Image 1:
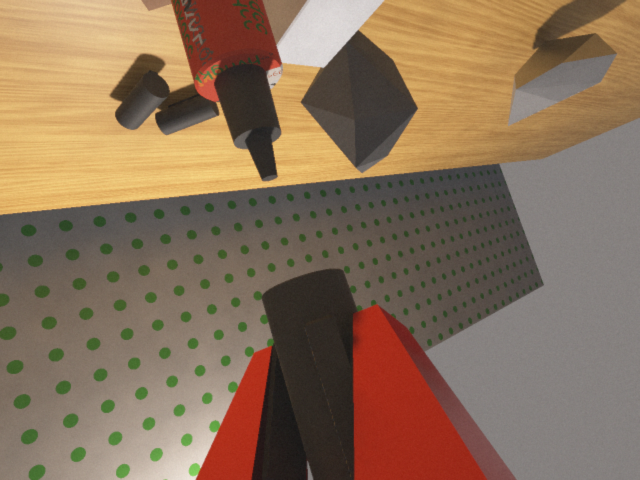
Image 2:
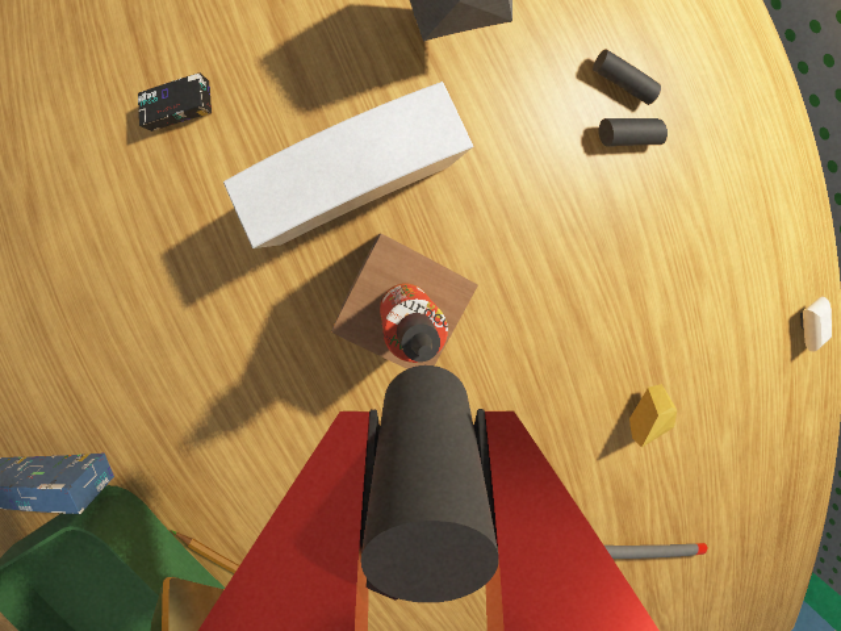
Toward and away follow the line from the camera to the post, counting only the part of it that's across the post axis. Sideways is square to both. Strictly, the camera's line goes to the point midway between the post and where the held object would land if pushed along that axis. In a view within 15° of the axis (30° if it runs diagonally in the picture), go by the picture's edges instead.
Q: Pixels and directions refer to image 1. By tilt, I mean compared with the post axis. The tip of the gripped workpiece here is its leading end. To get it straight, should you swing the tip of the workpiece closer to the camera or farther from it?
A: closer

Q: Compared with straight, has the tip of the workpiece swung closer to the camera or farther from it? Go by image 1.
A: farther

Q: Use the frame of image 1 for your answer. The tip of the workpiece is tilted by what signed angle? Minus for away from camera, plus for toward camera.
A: -10°

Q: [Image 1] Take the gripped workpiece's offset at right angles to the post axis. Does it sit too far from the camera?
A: No.

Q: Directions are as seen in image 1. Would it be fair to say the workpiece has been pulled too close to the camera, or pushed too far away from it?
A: pulled
